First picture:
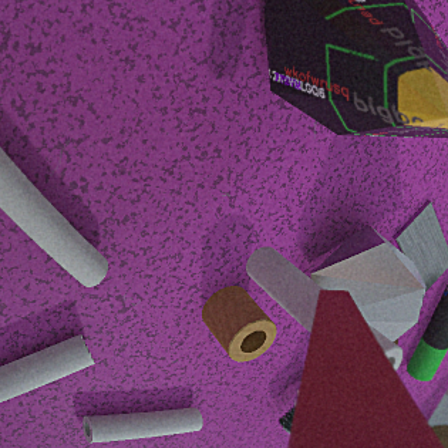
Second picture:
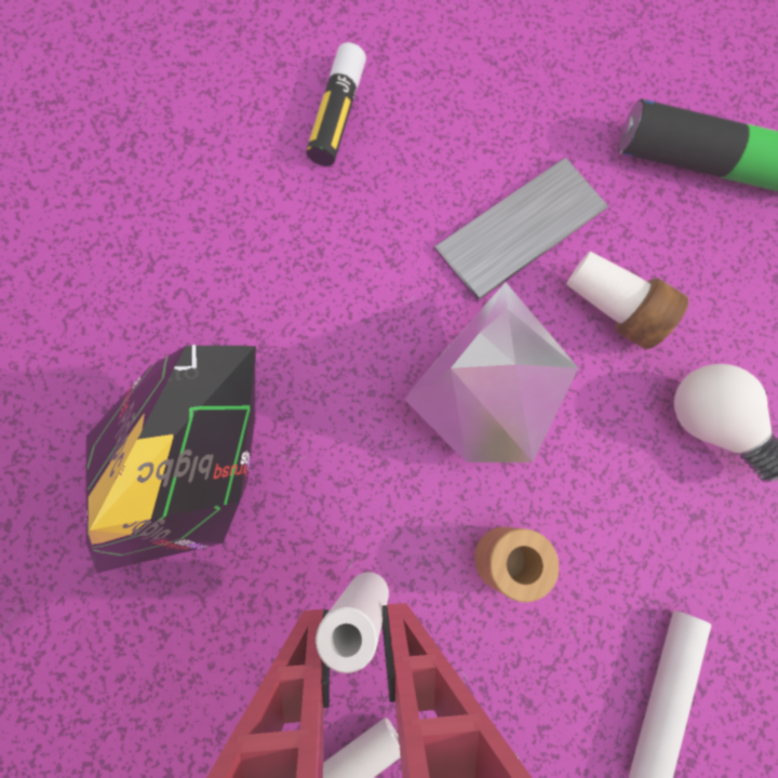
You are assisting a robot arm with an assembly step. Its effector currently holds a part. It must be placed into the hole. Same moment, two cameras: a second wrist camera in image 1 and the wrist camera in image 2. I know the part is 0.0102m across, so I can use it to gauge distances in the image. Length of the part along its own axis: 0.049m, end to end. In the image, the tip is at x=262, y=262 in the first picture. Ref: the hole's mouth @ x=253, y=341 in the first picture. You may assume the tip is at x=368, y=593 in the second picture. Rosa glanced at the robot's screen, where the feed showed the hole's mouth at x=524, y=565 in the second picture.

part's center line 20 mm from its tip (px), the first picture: x=305, y=300
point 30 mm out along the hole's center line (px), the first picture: x=306, y=401
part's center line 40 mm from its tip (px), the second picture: x=351, y=628
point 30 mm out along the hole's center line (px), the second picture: x=565, y=578
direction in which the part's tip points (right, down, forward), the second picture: [0.04, 0.20, 0.98]
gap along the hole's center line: 9.6 mm
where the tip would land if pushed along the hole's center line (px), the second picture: x=367, y=588
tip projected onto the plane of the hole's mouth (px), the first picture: x=244, y=244

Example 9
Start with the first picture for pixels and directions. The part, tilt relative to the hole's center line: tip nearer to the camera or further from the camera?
further

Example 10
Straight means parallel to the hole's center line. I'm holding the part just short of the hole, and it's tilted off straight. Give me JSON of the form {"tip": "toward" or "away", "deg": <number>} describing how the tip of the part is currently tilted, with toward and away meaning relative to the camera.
{"tip": "away", "deg": 5.4}

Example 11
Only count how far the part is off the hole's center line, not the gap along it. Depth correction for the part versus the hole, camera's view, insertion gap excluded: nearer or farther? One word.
farther

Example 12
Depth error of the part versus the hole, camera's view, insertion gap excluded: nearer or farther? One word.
nearer

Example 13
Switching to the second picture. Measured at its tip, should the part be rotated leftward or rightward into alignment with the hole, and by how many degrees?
Leftward, 6.0°

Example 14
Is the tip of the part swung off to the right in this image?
Yes.
